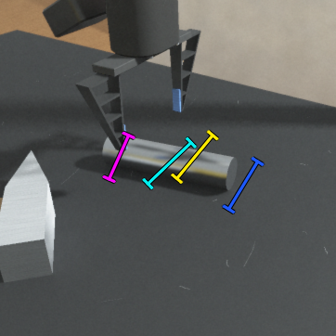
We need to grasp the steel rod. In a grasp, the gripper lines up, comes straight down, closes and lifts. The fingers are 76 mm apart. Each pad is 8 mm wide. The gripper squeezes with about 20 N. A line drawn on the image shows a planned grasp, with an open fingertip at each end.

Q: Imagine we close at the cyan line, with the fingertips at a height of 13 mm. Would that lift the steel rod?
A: Yes.
